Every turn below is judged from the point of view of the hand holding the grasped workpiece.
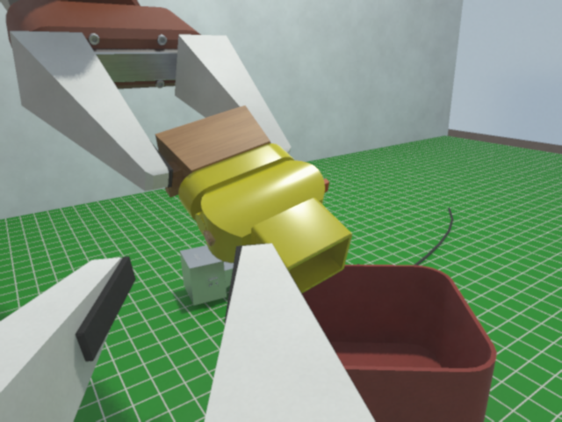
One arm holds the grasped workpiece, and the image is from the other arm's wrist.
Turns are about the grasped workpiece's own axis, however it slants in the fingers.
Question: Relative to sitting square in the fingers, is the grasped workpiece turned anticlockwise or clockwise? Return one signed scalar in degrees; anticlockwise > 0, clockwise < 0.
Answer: -13
